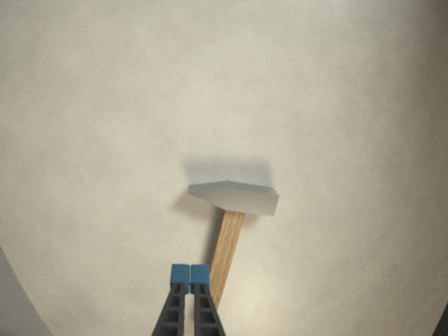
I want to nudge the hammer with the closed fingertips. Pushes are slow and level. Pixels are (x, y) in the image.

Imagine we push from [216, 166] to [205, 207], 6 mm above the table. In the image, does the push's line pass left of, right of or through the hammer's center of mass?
Left of it

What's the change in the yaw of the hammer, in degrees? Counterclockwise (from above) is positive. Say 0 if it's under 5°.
34
